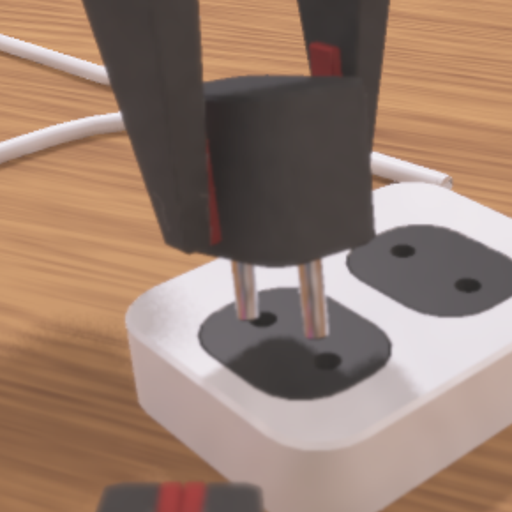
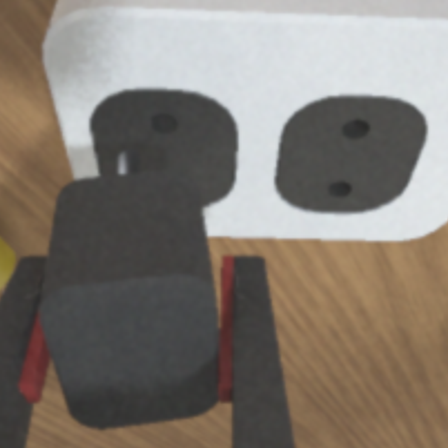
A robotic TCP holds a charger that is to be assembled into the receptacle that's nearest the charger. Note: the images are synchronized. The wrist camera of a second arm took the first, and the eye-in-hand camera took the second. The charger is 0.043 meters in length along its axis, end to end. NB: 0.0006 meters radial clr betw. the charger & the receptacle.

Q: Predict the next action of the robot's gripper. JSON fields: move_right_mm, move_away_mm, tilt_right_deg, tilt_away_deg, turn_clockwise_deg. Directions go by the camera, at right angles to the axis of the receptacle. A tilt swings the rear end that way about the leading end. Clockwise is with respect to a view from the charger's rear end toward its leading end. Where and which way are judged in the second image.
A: {"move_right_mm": 5.2, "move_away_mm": -4.8, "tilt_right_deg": -6, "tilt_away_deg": 15, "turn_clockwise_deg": 2}
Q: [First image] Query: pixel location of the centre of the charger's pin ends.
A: (281, 327)
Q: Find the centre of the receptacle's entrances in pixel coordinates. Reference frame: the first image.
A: (294, 339)
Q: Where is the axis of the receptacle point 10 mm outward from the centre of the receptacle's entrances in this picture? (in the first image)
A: (291, 295)
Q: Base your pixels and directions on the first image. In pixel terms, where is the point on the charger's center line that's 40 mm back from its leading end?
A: (257, 102)
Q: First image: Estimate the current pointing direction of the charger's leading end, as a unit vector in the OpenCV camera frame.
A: [0.08, 0.93, 0.36]
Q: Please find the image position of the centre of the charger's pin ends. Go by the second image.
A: (136, 195)
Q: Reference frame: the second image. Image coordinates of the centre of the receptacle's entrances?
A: (166, 156)
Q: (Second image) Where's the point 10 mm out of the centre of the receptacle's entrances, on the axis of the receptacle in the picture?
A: (162, 193)
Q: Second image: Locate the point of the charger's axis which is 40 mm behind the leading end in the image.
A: (138, 347)
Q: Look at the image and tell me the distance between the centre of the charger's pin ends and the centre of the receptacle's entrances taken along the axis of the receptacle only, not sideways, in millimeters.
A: 7.6 mm
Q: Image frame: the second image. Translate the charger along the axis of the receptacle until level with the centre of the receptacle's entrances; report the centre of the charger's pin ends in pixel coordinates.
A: (140, 167)
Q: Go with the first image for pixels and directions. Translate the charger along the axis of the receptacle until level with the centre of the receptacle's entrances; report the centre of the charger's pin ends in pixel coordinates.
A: (283, 360)
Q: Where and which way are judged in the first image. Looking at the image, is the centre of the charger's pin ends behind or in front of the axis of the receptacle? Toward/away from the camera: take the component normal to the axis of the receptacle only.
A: In front
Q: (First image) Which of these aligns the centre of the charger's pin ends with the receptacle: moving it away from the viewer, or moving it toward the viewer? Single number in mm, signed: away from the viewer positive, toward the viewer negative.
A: +6.7
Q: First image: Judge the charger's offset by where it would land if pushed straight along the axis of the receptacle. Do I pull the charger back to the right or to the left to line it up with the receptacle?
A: right
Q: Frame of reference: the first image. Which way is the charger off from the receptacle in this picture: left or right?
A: left
